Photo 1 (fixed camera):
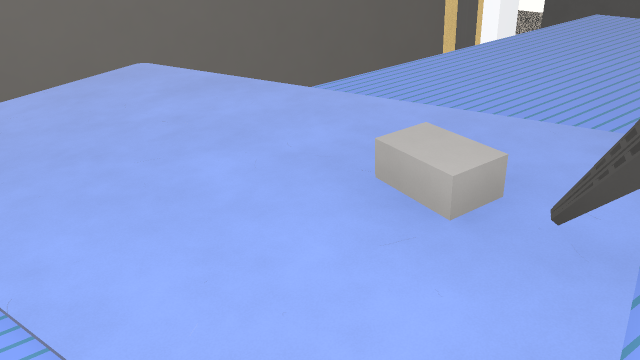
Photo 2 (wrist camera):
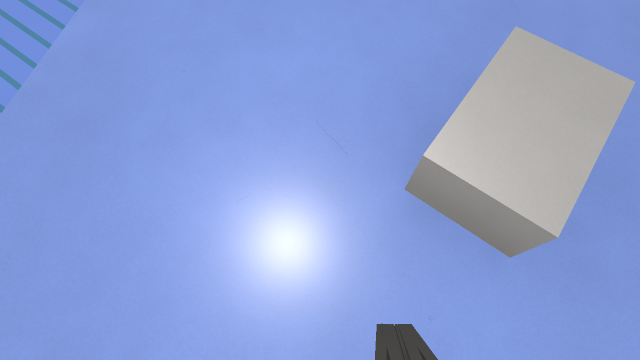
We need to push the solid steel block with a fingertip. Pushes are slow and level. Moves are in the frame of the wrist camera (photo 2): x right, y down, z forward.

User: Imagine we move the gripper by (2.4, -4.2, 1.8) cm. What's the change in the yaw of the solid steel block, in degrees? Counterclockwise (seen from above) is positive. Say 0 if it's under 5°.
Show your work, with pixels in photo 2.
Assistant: The push goes from (393, 330) to (462, 163).
In photo 2, it goes mostly up.
The center of mass is at (513, 138). Projected to the push's height, it's at (517, 134).
The push's line passes left of the center of mass.
Pushing up, left of the center of mass, turns it clockwise.
Answer: -7
